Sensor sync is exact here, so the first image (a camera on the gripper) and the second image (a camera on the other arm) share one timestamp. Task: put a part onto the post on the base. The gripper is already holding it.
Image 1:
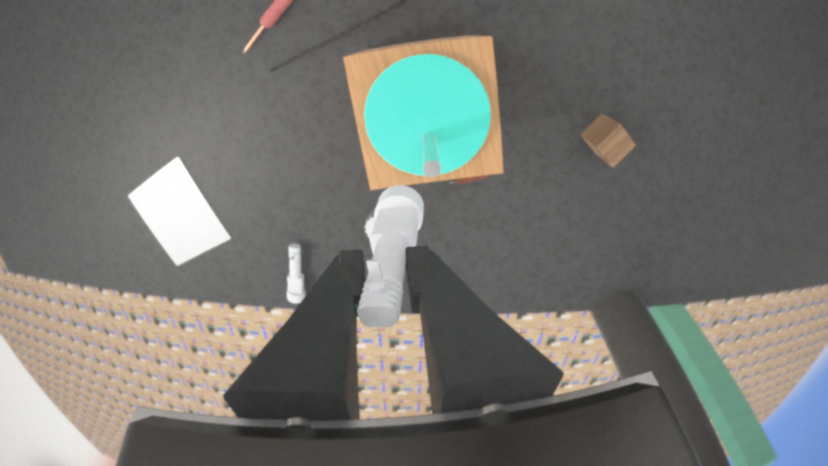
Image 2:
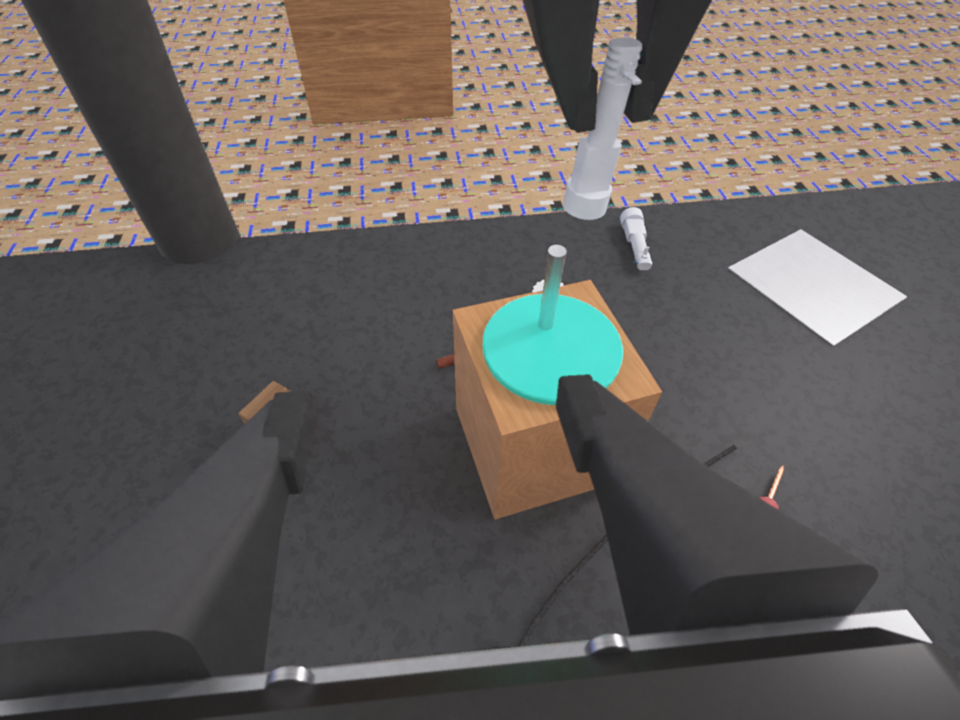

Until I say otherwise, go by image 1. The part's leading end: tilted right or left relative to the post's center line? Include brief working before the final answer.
Leading end at x=400, y=205
50 mm back along its center line: x=384, y=284
If it were straight, that would be at x=393, y=284
The difference has a component of 9.5 px left
At about 3.49 px/mm, that's 9.5 / 3.49 = 2.7 mm
Its rear end leans asin(2.7 / 50) = 3° that way, so its leading end points right
So: Right

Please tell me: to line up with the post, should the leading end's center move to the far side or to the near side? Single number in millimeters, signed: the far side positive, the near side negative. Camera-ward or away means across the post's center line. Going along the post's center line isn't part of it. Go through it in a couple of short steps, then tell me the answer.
Image 1: leading end at x=400, y=205, post at x=432, y=169
Image 2: leading end at x=584, y=206, post at x=557, y=250
Let g be the gap along the axis, d the offset away from image 1's camera, and s the offset to the right in image 1
s ≈ -12.7 mm
In image 1 it looks 13.5 mm out along the axis: 0.35 g + 0.93 d + 0.11 s = 13.5
In image 2 it looks 19.4 mm out along the axis: 0.77 g + 0.6 d - 0.22 s = 19.4
Solving: g = 12.9 mm, d = 11.2 mm
So: -11.2

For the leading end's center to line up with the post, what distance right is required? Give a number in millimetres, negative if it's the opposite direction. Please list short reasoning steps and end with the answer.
Leading end at x=400, y=205, post at x=432, y=169
Gap along the axis ≈ 13.1 mm
Pushed straight on, it lands at x=402, y=192
Its miss has a component of 29.9 px left
Scale that way ≈ 2.35 px/mm
Offset = 29.9 / 2.35 = 12.7 mm
So: 12.7
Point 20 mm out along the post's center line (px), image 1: x=433, y=188
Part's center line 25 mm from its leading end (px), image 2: x=598, y=151
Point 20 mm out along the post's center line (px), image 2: x=563, y=211
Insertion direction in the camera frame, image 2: [-0.01, 0.62, 0.78]
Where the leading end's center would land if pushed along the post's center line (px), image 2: x=579, y=231

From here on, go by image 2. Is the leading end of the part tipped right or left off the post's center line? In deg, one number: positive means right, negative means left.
-3

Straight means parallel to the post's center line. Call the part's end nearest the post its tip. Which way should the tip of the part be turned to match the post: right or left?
Right

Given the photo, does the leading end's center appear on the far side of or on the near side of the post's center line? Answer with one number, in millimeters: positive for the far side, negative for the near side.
14.8

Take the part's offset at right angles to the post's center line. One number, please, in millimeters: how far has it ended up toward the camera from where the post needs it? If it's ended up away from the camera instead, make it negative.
-14.8 mm
